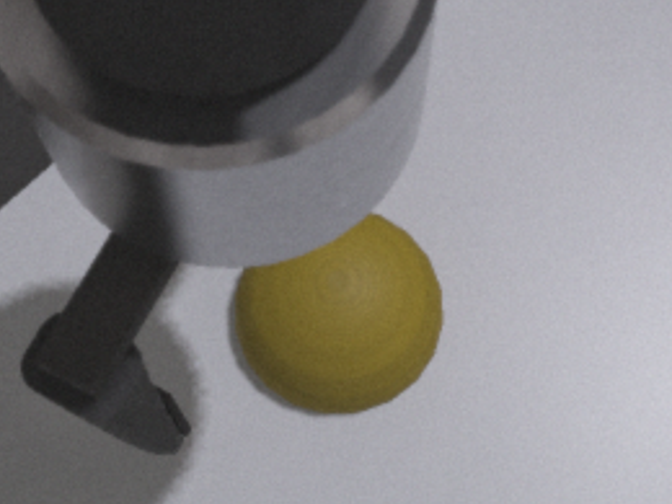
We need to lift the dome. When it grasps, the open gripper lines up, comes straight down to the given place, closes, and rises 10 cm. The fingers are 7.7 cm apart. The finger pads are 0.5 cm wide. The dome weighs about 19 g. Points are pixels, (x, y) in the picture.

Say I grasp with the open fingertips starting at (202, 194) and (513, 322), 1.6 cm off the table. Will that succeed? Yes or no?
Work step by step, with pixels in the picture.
Way in: clear.
The fingers overlap it by 0.8 cm from their tips.
They meet a corner or a slope.
That's too steep for friction to hold.
Answer: No
